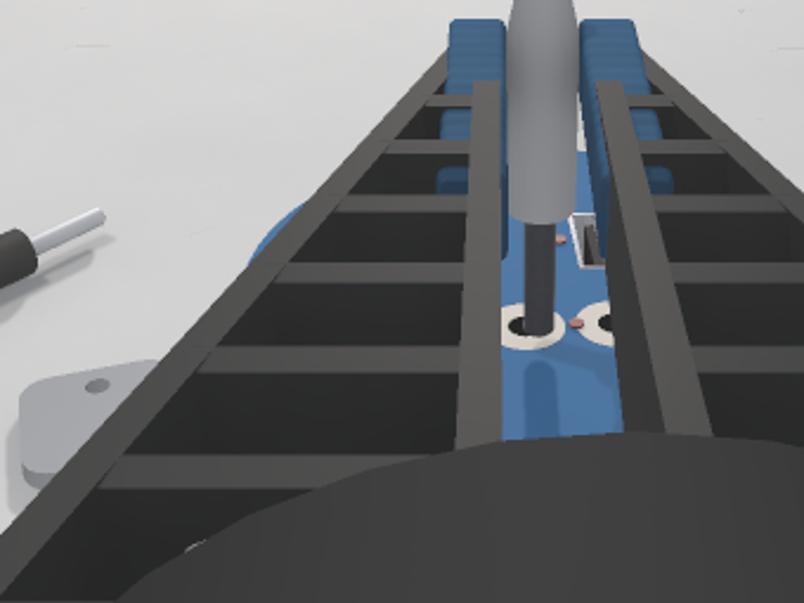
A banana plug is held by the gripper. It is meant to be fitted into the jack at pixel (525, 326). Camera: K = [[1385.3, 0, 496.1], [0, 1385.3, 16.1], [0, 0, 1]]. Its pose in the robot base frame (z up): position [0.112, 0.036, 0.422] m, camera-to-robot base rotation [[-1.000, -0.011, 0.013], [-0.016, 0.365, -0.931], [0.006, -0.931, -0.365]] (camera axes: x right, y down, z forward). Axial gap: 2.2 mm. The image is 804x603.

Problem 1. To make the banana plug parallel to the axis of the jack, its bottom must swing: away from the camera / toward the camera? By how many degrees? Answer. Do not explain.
0°
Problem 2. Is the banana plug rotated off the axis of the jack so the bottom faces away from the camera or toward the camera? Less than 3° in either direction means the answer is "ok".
ok
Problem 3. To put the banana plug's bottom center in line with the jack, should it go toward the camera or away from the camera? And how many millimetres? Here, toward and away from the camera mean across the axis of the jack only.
Away, 4.1 mm
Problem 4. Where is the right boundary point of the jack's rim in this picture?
(543, 326)
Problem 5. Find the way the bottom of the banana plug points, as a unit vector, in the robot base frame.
[-0.01, -0.01, -1.00]
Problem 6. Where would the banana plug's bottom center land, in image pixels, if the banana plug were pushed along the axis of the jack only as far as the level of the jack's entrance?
(538, 345)
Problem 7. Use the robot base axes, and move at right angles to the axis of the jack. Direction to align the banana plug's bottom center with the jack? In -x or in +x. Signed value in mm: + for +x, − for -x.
1.7
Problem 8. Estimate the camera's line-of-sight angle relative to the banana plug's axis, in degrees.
55°
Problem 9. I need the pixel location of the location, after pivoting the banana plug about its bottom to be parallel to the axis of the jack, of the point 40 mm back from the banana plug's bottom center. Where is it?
(544, 39)
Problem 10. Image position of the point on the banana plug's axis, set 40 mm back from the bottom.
(542, 40)
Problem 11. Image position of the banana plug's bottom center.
(538, 331)
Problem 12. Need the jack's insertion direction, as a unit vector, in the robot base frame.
[0.00, 0.00, -1.00]
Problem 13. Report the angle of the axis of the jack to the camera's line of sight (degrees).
56°
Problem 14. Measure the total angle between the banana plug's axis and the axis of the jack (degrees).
0°
